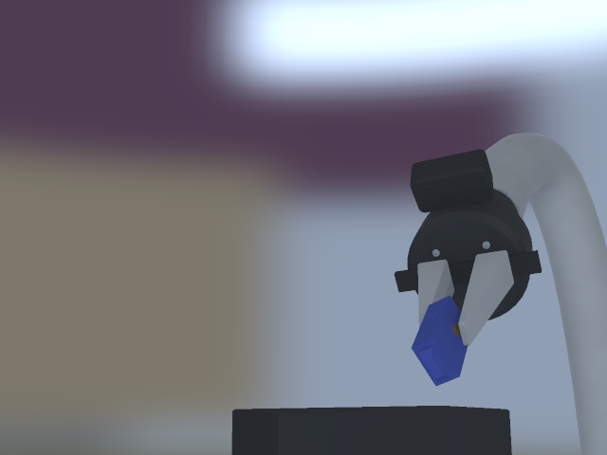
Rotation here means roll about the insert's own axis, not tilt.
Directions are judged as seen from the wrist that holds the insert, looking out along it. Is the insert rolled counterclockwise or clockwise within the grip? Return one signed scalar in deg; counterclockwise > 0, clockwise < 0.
-18
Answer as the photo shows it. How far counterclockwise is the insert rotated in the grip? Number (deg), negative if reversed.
18
